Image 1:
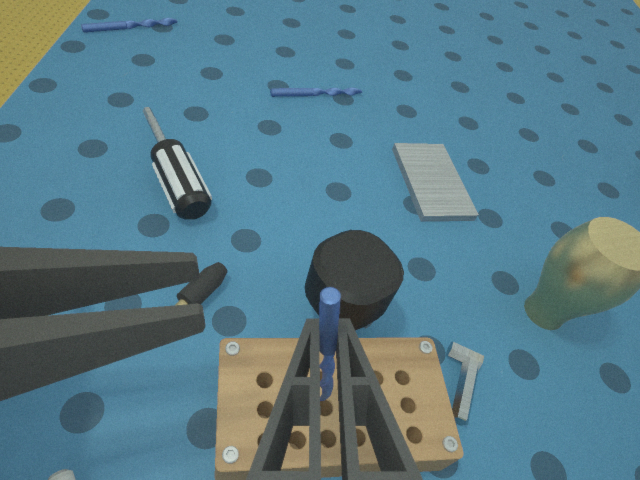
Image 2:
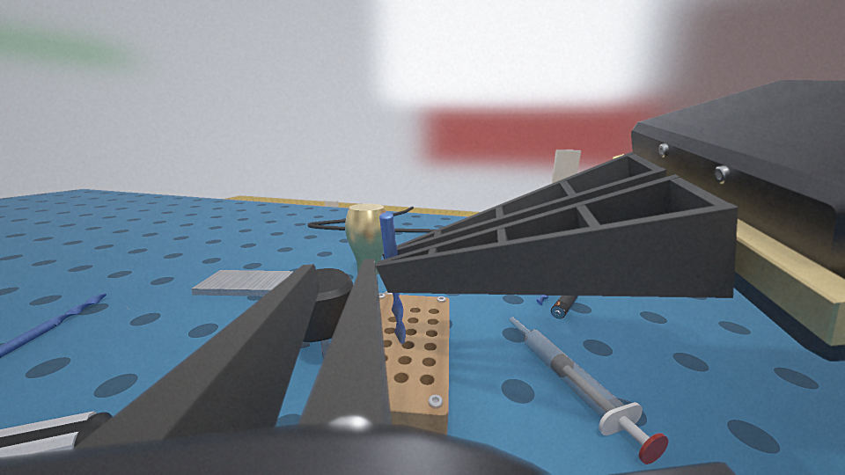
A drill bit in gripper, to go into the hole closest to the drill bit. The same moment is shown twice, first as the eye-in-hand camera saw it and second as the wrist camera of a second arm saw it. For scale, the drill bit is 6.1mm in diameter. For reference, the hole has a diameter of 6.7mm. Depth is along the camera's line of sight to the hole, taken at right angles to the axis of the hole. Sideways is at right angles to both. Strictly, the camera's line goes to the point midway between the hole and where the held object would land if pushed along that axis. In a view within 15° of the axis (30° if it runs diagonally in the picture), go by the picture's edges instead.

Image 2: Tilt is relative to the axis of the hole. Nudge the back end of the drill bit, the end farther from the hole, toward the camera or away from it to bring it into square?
Away from it

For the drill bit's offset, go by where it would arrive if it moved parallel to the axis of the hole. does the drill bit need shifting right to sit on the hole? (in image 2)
yes

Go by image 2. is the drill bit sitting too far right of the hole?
no

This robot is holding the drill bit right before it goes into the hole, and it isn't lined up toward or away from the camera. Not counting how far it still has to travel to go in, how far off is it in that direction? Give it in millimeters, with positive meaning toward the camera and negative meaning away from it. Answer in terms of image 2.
-0.7 mm

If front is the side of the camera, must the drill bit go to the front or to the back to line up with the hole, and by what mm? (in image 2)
To the front, 0.7 mm.

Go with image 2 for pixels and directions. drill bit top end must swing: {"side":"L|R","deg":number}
{"side":"R","deg":5}

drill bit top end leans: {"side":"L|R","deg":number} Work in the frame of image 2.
{"side":"L","deg":5}
